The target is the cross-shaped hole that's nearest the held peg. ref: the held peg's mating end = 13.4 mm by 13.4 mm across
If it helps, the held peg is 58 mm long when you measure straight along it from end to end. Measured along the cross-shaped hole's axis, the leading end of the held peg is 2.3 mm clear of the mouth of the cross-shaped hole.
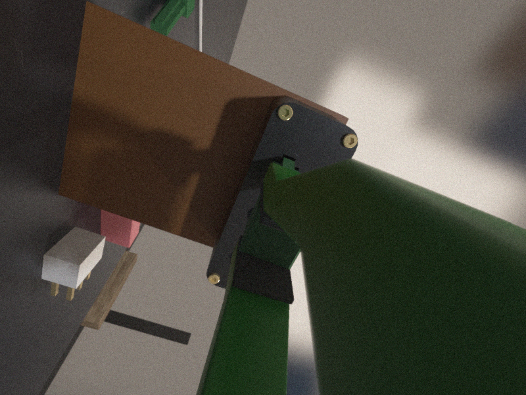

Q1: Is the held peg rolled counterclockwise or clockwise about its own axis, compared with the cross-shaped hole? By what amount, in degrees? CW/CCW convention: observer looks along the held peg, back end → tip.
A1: counterclockwise, 1°

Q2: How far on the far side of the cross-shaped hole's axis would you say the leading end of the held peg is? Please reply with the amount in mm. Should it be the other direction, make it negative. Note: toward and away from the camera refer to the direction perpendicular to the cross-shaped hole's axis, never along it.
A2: 0

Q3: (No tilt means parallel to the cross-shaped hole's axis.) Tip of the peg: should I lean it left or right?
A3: Left.

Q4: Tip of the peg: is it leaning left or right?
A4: Right.

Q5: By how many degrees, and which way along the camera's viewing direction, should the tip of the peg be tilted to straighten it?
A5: 3° away from the camera

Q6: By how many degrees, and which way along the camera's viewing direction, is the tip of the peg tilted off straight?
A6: 3° toward the camera

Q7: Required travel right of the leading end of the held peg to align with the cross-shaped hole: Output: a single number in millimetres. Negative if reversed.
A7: 0

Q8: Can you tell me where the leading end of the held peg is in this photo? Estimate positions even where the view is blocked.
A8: [283, 171]

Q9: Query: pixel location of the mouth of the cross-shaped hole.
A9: [283, 169]

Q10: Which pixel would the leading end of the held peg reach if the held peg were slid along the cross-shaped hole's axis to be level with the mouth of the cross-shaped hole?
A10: [283, 169]

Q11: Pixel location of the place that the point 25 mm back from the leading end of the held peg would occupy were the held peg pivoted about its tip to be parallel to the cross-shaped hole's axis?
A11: [287, 190]
